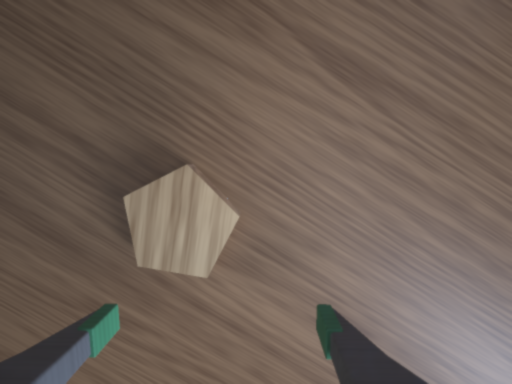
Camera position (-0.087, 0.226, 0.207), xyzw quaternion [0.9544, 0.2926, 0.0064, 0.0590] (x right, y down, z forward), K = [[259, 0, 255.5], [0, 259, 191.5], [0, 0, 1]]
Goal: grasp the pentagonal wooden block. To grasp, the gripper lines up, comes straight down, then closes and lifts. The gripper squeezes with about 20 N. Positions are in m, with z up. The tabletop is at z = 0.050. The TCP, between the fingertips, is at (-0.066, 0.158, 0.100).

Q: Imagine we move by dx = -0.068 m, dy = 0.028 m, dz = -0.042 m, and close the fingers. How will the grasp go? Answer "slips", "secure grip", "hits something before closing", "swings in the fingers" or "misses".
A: slips

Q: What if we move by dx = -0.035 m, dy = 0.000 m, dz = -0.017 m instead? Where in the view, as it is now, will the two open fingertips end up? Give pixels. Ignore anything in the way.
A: (78, 258) and (251, 258)

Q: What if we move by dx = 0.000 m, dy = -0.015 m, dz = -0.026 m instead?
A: (131, 309) and (289, 310)

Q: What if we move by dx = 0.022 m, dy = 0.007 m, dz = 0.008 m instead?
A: (161, 342) and (372, 344)
